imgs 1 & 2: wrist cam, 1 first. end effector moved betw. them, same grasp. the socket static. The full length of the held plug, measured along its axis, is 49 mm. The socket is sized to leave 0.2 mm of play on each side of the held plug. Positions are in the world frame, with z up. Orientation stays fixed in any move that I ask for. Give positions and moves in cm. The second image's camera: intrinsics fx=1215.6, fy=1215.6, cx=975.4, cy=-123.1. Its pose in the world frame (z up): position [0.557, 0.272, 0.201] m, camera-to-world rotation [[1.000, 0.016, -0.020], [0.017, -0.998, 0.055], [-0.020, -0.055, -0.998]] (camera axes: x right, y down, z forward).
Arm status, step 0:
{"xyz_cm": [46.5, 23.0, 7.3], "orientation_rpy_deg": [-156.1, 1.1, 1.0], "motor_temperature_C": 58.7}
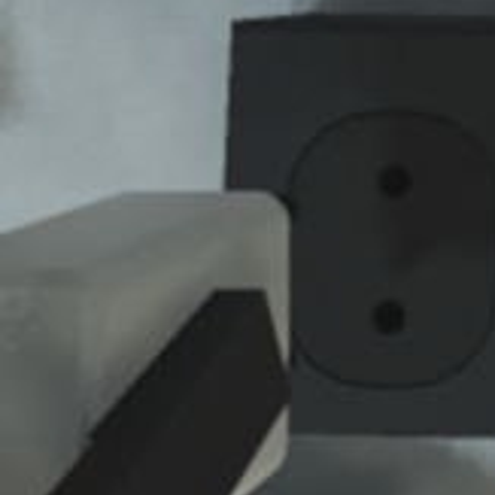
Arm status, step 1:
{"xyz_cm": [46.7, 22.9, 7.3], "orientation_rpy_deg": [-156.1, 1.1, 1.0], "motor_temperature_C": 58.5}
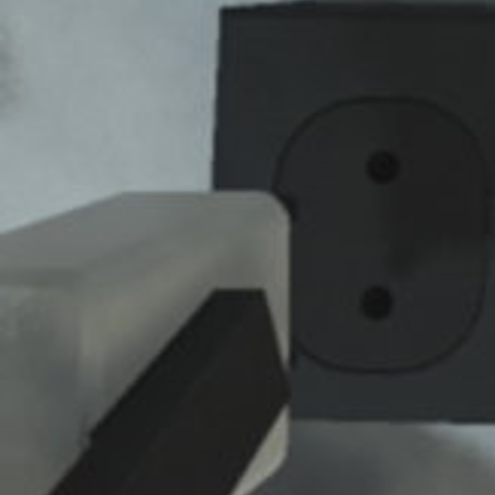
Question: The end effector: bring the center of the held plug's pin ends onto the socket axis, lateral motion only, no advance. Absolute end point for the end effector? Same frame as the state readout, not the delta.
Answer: [47.1, 23.1, 7.3]
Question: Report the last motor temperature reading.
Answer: 58.5 C
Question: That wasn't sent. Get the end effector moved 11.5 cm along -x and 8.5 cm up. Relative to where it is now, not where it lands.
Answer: [-11.5, 0.0, 8.5]
